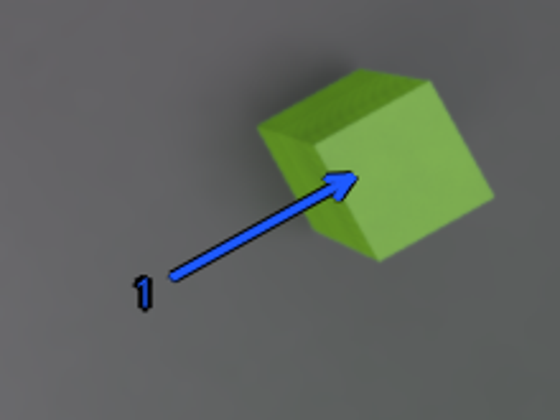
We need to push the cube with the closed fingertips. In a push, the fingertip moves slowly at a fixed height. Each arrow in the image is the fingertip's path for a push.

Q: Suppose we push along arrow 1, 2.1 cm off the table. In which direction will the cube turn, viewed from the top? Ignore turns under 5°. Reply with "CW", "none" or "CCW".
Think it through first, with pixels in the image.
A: The push goes from [173, 276] to [350, 178].
In the image, it goes mostly right.
The center of mass is at [368, 159]. Projected to the push's height, it's at [377, 162].
The push's line passes through the center of mass.
Pushing right, through the center of mass, slides it with almost no turn.
Answer: none
